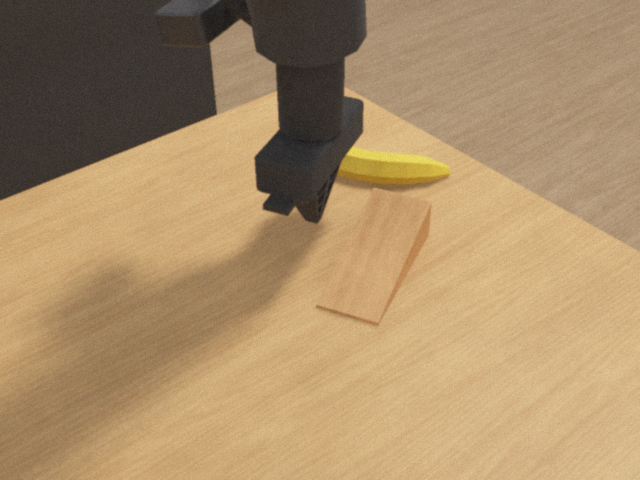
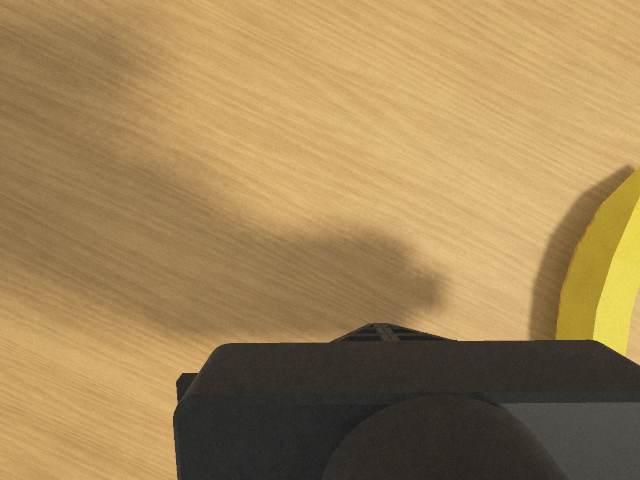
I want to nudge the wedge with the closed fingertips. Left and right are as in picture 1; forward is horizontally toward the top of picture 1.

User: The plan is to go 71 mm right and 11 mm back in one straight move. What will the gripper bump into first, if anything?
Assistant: The wedge
